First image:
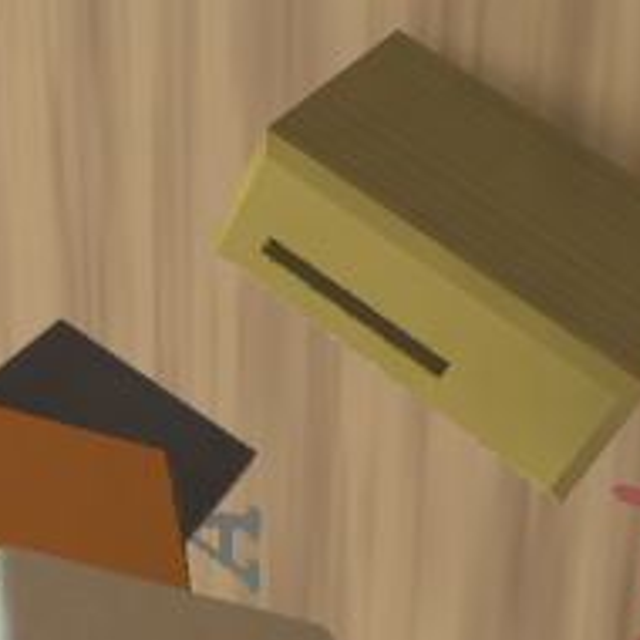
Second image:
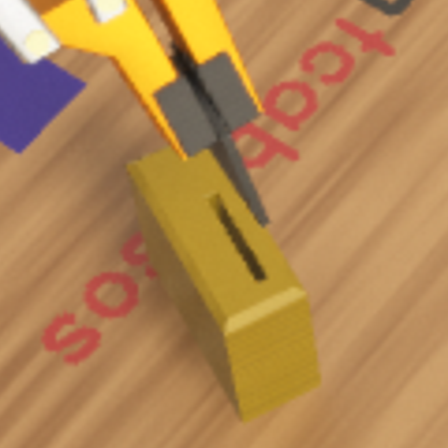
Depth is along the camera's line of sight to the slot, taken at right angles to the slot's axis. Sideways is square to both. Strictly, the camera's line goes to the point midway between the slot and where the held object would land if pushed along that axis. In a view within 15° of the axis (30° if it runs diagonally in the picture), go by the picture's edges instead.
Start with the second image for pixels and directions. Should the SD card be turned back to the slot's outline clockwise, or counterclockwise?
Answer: clockwise
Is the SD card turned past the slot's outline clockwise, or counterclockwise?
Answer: counterclockwise
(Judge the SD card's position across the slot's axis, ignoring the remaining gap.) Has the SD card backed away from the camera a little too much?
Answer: No
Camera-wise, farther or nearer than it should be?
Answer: Nearer
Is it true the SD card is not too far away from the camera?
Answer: Yes
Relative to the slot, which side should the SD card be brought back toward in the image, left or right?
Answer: Left
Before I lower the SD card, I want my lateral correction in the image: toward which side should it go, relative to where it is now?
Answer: The left.
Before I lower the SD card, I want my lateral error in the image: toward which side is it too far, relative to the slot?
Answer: The right.
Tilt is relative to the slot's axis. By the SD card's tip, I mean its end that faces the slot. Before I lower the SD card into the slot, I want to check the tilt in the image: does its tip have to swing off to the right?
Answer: No
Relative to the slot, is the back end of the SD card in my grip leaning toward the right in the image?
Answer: No
